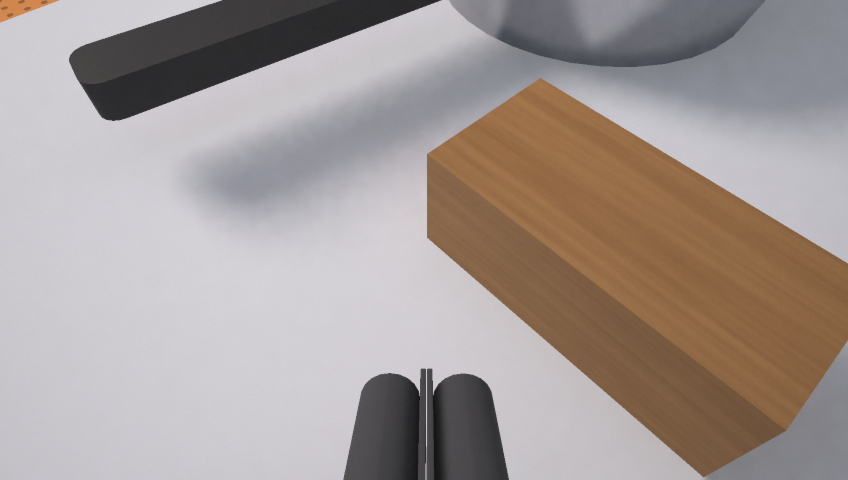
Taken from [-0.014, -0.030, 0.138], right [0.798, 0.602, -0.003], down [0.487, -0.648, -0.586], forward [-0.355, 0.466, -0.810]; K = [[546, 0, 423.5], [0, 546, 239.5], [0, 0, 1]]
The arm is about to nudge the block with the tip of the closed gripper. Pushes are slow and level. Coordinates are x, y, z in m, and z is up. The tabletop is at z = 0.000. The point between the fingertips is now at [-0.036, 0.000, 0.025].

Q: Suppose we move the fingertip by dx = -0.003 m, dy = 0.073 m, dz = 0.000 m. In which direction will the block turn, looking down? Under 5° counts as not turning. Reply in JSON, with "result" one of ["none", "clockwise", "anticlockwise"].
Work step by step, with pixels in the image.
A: The push goes from [426, 415] to [578, 192].
In the image, it goes mostly up.
The center of mass is at [613, 257]. Projected to the push's height, it's at [621, 242].
The push's line passes left of the center of mass.
Pushing up, left of the center of mass, turns it clockwise.
Answer: {"result": "clockwise"}

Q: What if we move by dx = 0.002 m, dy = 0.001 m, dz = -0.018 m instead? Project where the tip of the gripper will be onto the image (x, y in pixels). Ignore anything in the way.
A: [435, 443]
